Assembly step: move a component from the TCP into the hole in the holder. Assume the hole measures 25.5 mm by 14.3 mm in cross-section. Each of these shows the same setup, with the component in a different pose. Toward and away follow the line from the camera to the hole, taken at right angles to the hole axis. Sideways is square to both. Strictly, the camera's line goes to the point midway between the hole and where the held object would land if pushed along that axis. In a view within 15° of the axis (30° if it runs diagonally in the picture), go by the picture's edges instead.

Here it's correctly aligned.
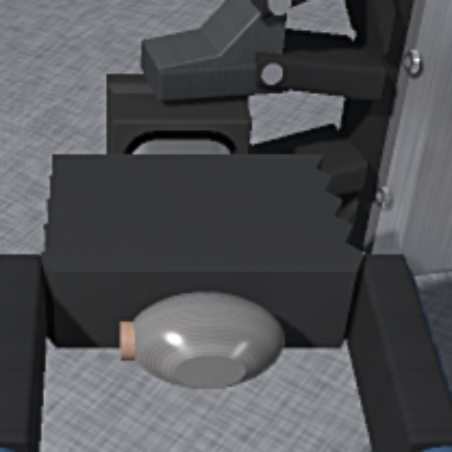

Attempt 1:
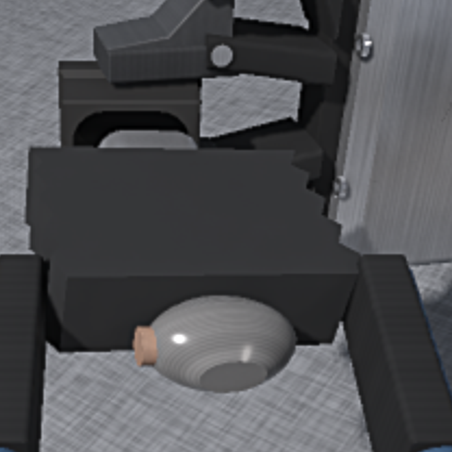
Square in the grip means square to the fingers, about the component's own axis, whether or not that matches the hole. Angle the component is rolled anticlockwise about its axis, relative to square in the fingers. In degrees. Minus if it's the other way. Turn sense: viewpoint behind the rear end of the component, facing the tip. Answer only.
-6
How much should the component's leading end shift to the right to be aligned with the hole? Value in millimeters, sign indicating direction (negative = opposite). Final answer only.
-3.2
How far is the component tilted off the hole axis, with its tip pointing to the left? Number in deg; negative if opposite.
+9
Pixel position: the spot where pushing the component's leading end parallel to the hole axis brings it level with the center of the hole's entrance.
(146, 148)
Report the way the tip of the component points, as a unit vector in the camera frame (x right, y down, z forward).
[-0.17, -0.64, 0.75]

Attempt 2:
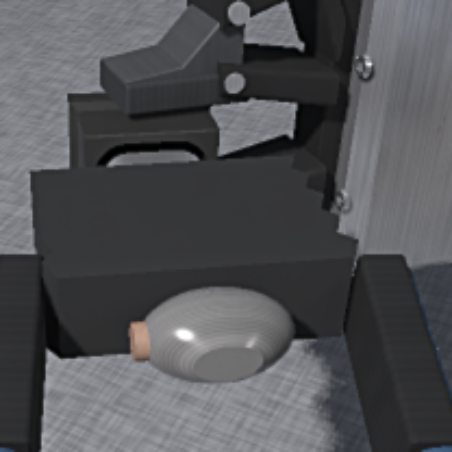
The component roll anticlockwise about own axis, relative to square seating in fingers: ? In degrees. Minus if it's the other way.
0
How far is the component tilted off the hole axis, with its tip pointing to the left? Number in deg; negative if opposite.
0
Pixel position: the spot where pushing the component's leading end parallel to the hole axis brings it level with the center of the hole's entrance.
(151, 173)
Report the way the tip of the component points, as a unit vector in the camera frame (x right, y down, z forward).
[-0.13, -0.55, 0.82]

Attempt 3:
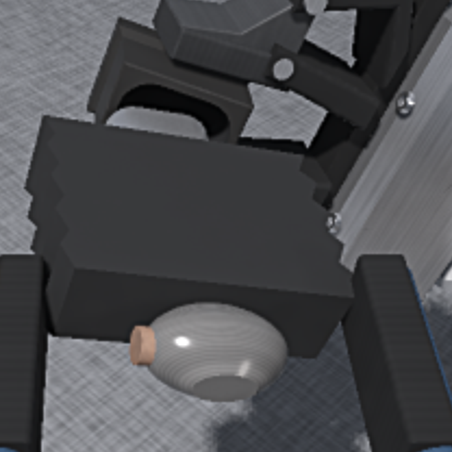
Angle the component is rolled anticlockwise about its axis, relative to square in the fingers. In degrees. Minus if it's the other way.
-15
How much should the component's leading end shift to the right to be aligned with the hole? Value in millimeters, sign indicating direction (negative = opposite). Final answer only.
+4.3
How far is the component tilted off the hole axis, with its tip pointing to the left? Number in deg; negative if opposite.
+6
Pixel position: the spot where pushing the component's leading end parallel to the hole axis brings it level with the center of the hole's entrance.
(153, 125)
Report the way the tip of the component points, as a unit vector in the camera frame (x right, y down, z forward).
[-0.13, -0.72, 0.68]

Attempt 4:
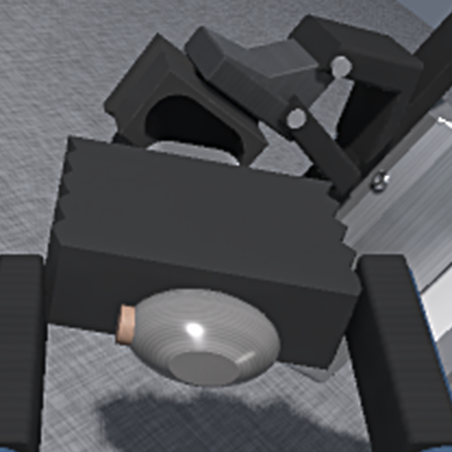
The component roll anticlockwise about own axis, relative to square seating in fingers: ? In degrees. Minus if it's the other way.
-10
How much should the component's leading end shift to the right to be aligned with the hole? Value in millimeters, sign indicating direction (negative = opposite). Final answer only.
+3.2
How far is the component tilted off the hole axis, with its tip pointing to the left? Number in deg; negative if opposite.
-7
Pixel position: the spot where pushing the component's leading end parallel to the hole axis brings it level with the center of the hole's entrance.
(183, 150)
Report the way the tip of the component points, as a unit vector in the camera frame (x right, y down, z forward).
[0.04, -0.58, 0.81]

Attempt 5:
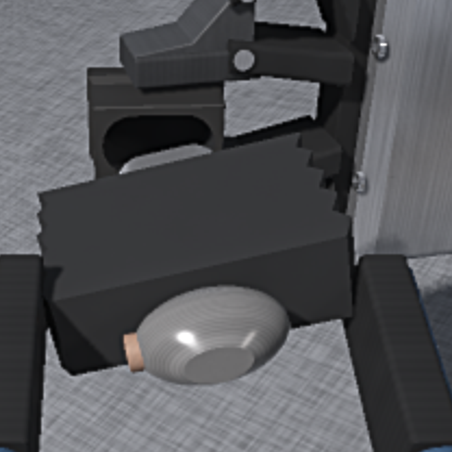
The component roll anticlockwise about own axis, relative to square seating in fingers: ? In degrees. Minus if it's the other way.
+13
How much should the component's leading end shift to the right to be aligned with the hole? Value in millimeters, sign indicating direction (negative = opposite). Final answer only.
-1.4
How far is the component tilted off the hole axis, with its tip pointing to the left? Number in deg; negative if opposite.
+3
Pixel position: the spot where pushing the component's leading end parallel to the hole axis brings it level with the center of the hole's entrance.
(165, 154)
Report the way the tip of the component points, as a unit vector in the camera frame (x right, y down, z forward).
[-0.06, -0.56, 0.83]

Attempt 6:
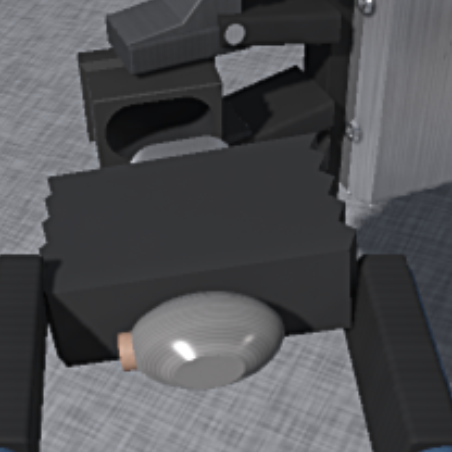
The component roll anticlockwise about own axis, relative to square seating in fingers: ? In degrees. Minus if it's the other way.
+10
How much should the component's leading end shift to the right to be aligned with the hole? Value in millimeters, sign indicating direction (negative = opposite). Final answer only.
-2.3
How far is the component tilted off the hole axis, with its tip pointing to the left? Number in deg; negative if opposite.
-4
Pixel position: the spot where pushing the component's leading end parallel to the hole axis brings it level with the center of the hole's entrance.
(170, 127)
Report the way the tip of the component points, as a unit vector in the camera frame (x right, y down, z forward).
[0.00, -0.60, 0.80]

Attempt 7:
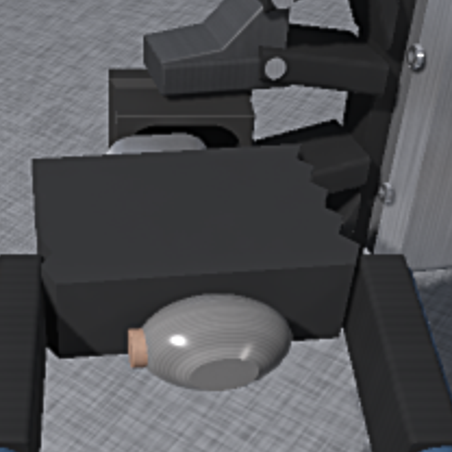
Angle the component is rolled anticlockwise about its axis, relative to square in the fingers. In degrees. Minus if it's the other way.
0
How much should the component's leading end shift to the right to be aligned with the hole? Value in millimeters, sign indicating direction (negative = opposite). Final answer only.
+6.0
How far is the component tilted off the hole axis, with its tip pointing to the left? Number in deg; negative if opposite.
+6
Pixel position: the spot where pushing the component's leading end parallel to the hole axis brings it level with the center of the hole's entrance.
(155, 154)
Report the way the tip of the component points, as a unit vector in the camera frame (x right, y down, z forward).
[-0.11, -0.63, 0.77]
